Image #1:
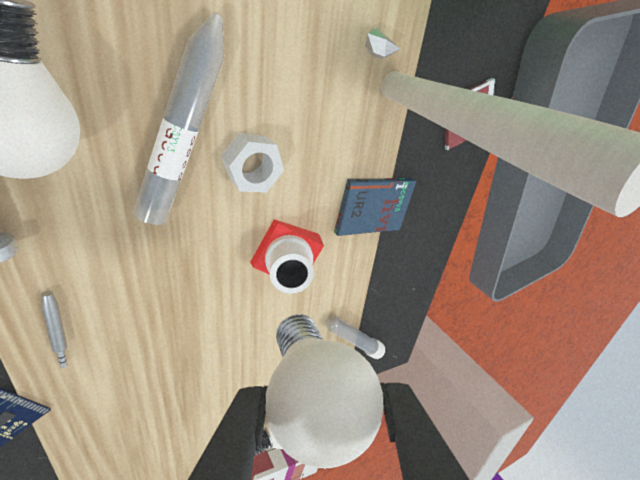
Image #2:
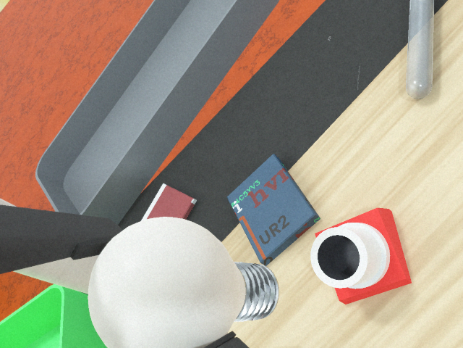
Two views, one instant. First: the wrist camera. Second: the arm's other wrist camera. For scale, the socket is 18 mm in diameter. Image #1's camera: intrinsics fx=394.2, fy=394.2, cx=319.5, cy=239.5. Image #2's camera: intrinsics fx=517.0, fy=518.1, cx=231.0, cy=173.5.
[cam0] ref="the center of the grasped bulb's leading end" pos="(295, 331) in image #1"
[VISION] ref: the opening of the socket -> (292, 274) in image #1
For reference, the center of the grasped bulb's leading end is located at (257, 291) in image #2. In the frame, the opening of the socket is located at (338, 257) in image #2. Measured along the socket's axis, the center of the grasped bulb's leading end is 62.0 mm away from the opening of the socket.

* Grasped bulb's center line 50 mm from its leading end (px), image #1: (336, 429)
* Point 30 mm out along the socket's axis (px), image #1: (297, 302)
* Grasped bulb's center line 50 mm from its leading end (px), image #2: (128, 291)
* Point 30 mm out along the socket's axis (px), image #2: (306, 261)
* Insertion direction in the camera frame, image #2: [0.55, 0.08, 0.83]
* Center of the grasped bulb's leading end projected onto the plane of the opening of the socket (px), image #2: (335, 275)
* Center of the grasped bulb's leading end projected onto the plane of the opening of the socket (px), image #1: (285, 264)

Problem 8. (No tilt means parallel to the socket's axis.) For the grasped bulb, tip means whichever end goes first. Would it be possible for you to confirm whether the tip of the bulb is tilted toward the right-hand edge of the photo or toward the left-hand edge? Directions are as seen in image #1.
It is tilted toward the left-hand edge.

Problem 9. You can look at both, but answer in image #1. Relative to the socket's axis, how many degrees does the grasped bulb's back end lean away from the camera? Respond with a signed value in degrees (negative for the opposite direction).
1

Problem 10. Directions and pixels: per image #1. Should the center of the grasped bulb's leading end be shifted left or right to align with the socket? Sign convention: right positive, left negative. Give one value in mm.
2.9

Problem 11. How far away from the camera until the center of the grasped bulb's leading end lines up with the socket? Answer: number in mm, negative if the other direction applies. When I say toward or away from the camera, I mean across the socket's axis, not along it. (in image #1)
6.6

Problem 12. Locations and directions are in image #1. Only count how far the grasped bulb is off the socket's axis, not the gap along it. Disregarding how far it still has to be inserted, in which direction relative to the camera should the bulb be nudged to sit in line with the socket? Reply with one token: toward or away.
away

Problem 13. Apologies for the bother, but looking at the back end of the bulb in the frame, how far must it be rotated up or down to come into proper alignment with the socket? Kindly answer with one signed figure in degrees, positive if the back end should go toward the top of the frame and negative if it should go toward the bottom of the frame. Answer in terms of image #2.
-6°

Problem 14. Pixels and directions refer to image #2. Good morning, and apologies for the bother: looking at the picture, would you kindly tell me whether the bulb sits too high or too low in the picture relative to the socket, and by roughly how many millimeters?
Too low, by 6.8 mm

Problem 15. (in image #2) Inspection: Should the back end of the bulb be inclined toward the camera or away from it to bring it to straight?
The back end should be inclined 5° toward the camera.
